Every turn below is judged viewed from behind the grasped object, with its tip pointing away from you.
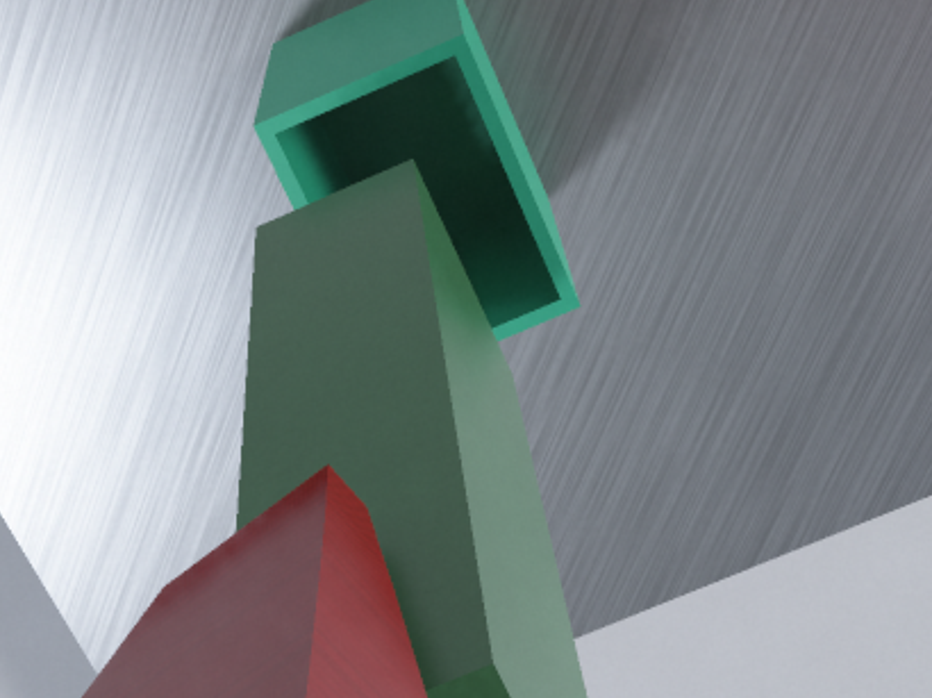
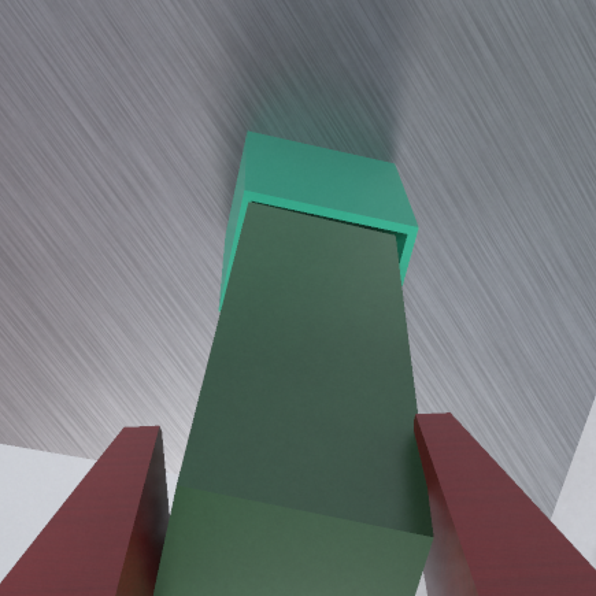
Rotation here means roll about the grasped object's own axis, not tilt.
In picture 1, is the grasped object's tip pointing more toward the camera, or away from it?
Away
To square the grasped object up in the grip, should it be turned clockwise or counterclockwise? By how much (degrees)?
Counterclockwise, 14 degrees
